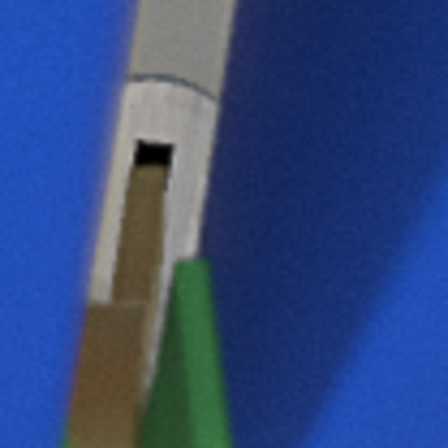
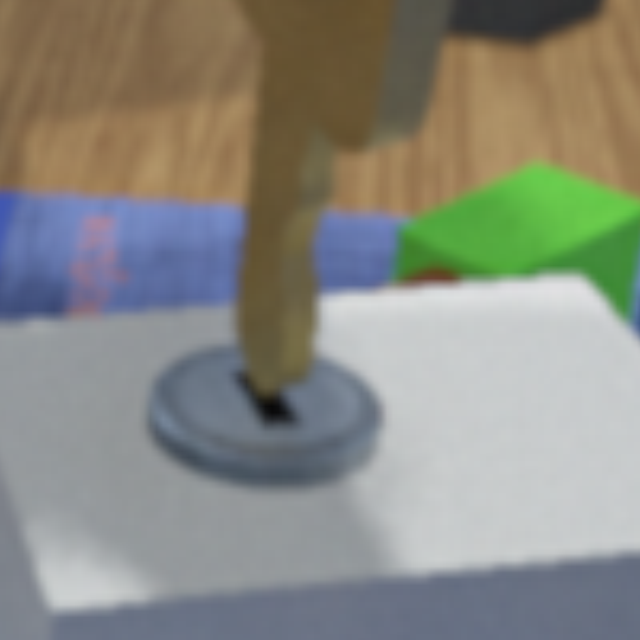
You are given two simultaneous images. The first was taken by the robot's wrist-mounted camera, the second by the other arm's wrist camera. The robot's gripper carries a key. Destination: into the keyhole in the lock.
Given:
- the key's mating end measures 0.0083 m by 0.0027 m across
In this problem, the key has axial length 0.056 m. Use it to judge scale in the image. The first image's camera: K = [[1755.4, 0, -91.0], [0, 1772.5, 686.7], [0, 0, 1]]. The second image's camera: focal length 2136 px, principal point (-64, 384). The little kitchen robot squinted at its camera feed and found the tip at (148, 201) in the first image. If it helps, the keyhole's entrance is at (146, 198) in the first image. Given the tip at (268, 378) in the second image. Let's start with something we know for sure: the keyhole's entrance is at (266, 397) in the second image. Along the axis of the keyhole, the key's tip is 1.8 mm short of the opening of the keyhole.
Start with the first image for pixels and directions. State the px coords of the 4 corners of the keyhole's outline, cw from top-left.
(136, 139), (174, 144), (155, 255), (117, 250)
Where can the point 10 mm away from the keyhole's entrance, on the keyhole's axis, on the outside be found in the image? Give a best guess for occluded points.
(161, 212)
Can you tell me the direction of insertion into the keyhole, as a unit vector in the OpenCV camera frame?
[0.01, -0.36, 0.93]
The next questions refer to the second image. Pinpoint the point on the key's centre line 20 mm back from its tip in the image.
(290, 203)
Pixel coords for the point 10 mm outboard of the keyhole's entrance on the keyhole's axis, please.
(276, 285)
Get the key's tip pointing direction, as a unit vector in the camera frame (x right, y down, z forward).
[0.04, 0.62, 0.79]
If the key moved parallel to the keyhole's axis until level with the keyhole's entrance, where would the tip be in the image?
(266, 398)
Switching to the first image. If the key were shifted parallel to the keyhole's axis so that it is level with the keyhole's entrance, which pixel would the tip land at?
(146, 198)
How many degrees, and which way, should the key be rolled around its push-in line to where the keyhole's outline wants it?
9° clockwise.
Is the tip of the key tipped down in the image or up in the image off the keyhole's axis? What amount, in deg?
20° up
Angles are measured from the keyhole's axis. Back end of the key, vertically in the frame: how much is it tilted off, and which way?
20°, down
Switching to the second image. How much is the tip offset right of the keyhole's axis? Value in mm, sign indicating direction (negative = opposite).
0.0
